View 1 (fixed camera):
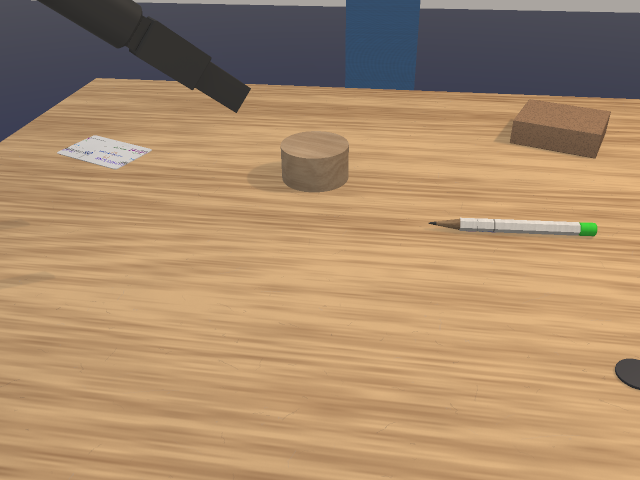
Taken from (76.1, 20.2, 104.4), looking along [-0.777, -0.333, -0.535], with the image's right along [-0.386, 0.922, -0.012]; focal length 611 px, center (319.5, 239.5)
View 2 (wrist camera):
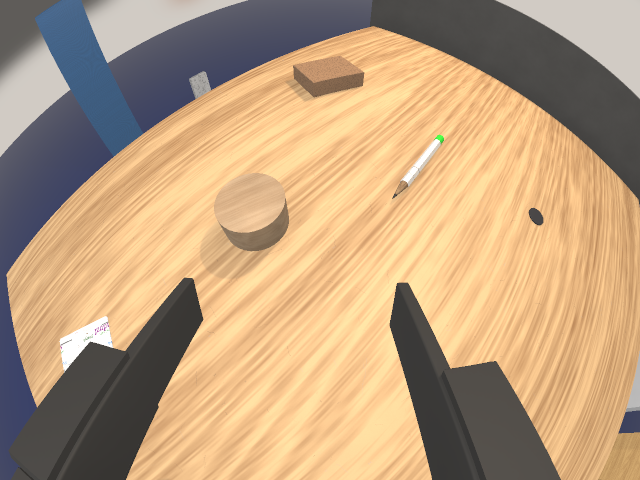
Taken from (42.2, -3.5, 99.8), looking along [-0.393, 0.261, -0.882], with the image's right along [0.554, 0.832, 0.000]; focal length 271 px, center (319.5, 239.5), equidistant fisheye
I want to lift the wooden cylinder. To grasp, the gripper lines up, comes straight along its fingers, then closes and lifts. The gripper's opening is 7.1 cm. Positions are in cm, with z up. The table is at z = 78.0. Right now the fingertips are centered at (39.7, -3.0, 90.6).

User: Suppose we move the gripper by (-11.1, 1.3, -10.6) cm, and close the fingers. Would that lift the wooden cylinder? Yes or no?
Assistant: Yes

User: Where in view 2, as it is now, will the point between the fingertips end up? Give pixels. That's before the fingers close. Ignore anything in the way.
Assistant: (251, 222)

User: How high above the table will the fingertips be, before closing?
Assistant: 2.0 cm
